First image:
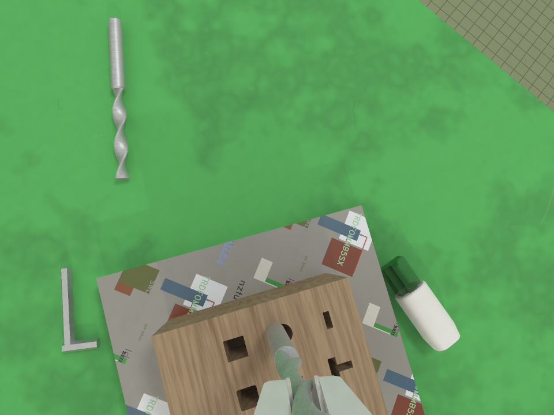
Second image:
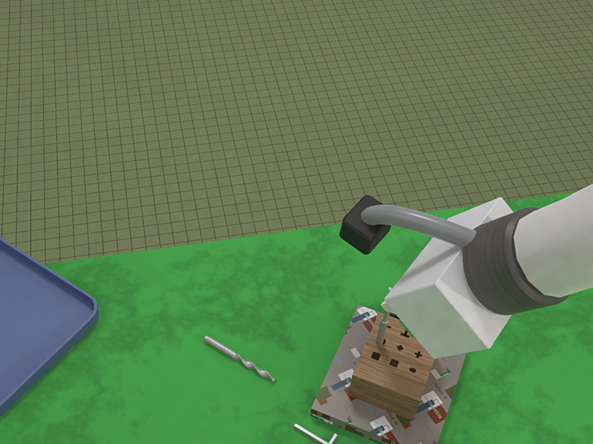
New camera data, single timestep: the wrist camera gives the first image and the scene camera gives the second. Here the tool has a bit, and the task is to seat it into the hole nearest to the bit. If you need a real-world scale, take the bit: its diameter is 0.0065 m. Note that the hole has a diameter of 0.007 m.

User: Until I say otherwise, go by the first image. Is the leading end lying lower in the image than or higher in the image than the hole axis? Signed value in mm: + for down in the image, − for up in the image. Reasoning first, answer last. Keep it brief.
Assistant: Leading end at (275, 331), hole at (282, 334)
Gap along the axis ≈ 0.2 mm
Pushed straight in, it lands at (275, 331)
Its miss has a component of 3.0 px up in the image
Scale that way ≈ 2.99 px/mm
Offset = 3.0 / 2.99 = 1.0 mm
So: -1.0
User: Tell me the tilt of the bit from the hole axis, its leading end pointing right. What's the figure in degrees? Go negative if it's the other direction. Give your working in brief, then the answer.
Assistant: Leading end at (275, 331)
50 mm back along its center line: (294, 377)
If it were straight, that would be at (297, 376)
The difference has a component of 3.1 px left
At about 4.57 px/mm, that's 3.1 / 4.57 = 0.7 mm
Its rear end leans asin(0.7 / 50) = 1° that way, so its leading end points right
So: 1
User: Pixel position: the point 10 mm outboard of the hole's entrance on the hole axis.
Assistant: (286, 340)
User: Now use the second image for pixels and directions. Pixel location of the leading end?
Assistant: (379, 342)
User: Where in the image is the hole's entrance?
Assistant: (381, 341)
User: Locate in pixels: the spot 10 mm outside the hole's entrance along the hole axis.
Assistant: (383, 334)
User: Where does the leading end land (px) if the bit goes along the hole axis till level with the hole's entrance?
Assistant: (379, 342)
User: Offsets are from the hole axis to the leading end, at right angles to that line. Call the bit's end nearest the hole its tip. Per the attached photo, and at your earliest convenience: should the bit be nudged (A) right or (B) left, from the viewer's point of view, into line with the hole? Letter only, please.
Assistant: A
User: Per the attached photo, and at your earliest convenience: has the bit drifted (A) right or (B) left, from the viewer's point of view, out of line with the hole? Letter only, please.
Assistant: B
